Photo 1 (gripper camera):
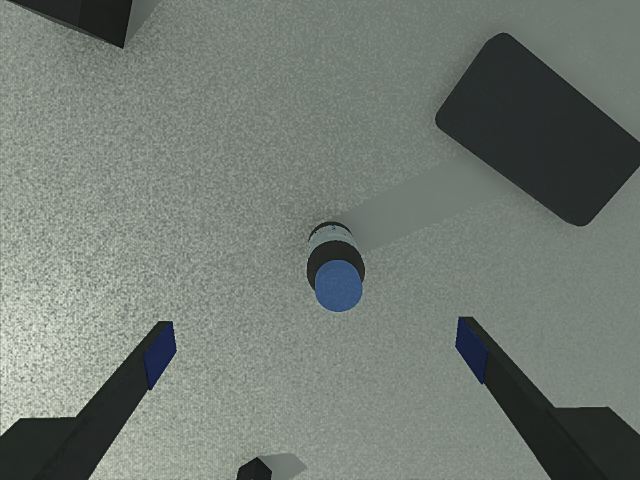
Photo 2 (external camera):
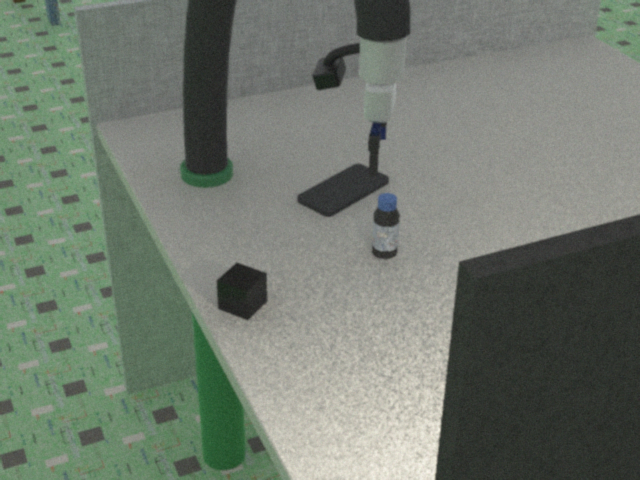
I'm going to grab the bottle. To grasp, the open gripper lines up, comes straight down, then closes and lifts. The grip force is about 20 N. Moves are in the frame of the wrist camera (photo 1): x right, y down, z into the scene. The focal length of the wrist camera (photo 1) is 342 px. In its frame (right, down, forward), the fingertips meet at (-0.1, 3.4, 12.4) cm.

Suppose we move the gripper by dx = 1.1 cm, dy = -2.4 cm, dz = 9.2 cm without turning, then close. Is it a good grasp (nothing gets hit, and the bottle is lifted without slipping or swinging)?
No
